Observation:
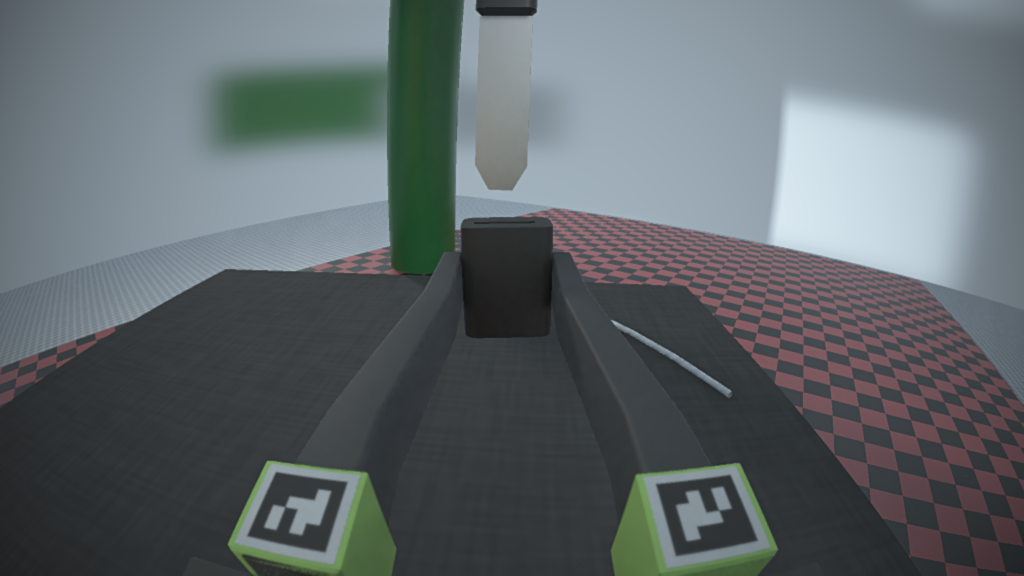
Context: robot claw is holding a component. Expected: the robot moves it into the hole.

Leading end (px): (500, 190)
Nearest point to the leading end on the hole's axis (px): (504, 193)

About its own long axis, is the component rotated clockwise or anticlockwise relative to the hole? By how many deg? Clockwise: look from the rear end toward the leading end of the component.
Clockwise, 9°
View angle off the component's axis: 83°
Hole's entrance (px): (504, 222)
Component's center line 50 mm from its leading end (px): (505, 38)
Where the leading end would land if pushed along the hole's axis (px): (500, 217)

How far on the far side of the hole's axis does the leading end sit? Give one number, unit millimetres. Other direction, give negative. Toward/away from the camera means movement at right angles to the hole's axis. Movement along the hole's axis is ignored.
8.7

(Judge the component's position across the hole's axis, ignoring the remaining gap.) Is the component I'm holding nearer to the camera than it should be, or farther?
It's farther than it should be.

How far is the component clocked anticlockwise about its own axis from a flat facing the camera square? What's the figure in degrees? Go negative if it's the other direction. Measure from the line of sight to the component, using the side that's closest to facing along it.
-9
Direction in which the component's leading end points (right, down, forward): [-0.03, 0.94, 0.34]
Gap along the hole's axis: 9.2 mm
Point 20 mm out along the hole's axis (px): (504, 158)

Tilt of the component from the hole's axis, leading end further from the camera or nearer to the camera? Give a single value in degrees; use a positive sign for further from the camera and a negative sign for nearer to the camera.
1
